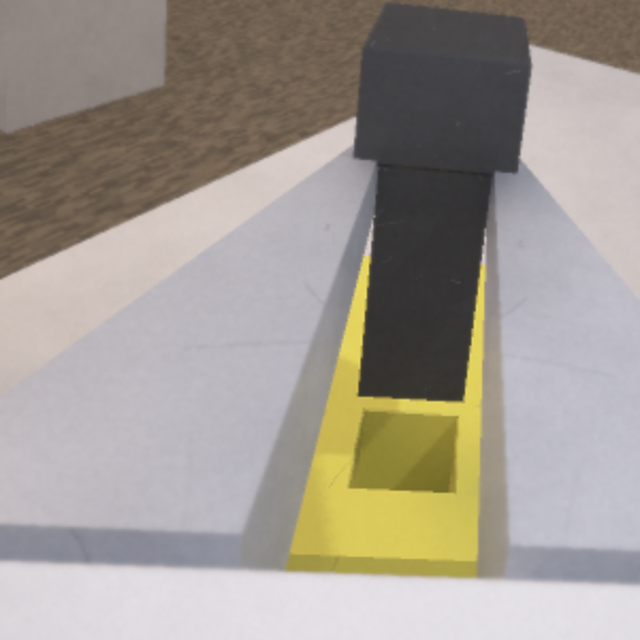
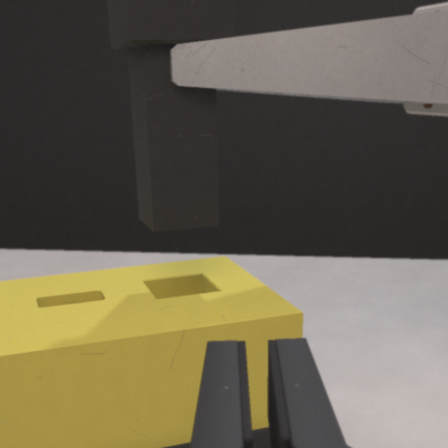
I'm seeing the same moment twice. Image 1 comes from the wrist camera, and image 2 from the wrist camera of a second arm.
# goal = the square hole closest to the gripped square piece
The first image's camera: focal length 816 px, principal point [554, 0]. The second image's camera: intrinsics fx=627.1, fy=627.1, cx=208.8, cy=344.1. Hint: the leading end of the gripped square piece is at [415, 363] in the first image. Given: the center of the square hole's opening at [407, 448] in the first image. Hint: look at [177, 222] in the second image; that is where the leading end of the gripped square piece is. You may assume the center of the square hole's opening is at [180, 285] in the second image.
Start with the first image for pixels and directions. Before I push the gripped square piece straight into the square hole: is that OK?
Yes. It's lined up and straight, so push it straight in.

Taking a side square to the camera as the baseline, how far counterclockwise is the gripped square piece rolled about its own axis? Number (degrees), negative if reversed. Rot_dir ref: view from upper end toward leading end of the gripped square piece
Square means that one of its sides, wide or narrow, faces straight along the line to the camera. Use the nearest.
-1
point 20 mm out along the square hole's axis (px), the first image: [415, 373]
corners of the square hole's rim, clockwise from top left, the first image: [364, 409], [458, 414], [454, 491], [348, 486]
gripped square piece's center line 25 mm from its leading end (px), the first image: [426, 264]
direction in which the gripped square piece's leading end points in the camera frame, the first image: [-0.13, 0.96, 0.23]
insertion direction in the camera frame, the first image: [-0.13, 0.96, 0.23]
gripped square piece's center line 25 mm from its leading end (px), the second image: [174, 145]
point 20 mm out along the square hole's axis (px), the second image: [178, 229]
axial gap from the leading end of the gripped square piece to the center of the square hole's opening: 22.6 mm
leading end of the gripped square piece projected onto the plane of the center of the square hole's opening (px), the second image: [180, 285]
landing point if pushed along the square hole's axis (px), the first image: [406, 448]

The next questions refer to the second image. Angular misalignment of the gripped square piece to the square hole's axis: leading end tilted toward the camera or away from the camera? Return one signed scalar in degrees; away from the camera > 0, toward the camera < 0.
0
